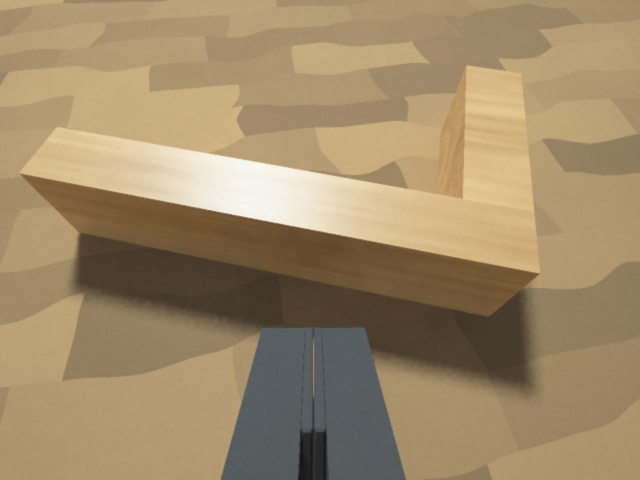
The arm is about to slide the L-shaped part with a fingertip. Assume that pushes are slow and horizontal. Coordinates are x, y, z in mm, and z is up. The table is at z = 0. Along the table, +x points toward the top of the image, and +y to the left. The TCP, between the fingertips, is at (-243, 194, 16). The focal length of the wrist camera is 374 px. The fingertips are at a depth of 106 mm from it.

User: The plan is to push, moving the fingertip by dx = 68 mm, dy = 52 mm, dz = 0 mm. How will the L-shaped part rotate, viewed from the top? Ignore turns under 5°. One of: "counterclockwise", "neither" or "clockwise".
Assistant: clockwise

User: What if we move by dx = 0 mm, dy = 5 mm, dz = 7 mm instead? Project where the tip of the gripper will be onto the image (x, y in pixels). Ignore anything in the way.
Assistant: (293, 342)

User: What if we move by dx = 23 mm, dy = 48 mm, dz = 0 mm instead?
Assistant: (161, 275)
